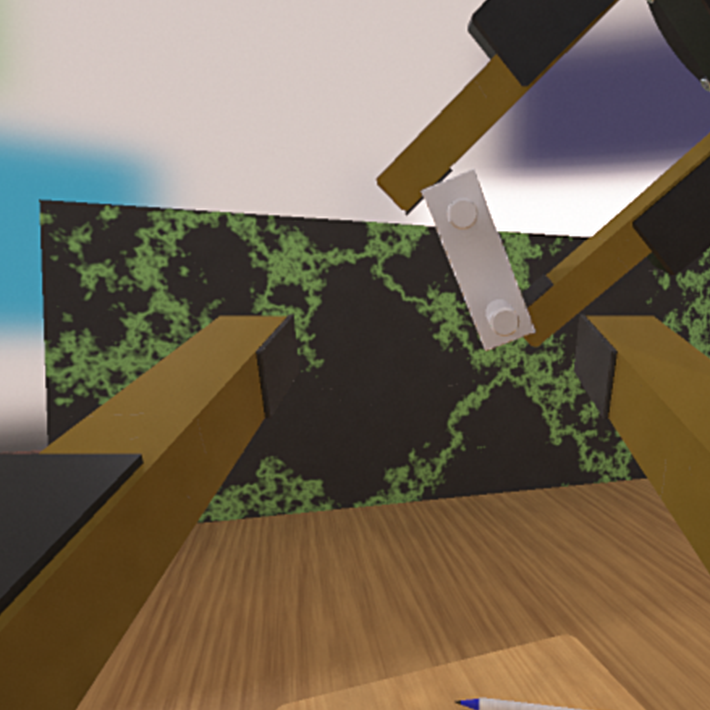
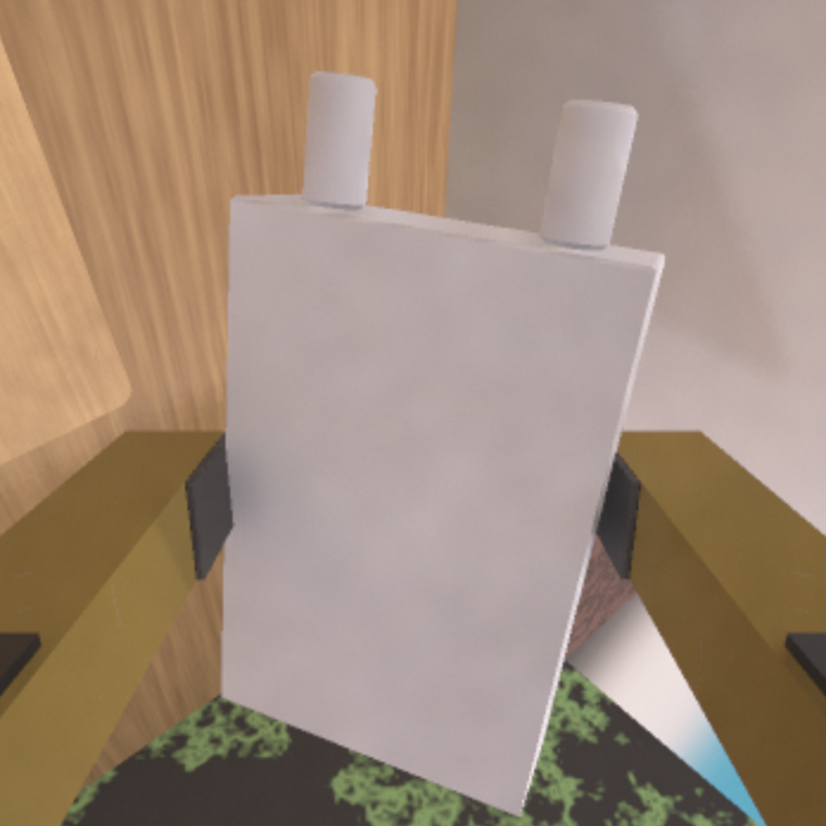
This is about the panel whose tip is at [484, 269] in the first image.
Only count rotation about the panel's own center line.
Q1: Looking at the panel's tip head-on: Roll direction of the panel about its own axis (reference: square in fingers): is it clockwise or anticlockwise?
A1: Clockwise
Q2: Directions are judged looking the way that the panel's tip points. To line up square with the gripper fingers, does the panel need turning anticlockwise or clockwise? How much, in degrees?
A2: Clockwise, 21.3 degrees
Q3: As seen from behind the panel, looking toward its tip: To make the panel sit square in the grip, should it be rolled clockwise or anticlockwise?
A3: Clockwise
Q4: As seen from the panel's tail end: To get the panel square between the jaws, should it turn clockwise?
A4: Yes
